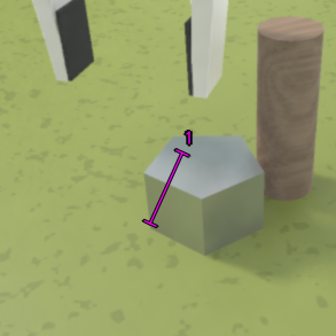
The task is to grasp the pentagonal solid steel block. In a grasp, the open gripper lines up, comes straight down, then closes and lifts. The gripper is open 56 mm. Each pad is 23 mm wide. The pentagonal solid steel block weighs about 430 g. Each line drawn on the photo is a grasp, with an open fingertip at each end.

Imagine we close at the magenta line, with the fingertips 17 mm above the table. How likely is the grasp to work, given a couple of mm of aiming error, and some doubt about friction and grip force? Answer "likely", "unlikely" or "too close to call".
likely
